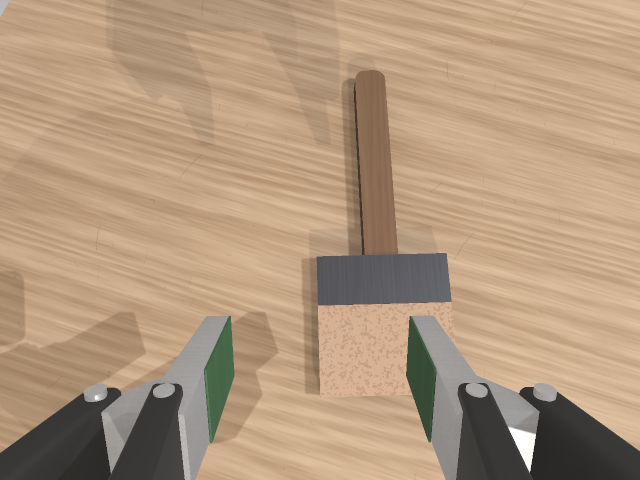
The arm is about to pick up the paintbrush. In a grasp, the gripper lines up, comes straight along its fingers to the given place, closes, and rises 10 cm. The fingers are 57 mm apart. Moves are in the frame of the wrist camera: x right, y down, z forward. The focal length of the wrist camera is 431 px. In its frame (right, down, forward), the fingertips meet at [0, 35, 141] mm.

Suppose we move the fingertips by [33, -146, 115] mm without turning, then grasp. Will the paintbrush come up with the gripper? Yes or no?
No

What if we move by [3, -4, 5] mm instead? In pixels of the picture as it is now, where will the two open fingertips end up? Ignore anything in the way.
[245, 331] and [413, 331]

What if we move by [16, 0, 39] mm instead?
[290, 323] and [428, 323]

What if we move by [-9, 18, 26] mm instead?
[224, 375] and [371, 375]

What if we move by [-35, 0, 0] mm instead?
[125, 346] and [299, 346]

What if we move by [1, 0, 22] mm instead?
[248, 332] and [399, 332]

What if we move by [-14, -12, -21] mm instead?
[167, 322] and [373, 322]
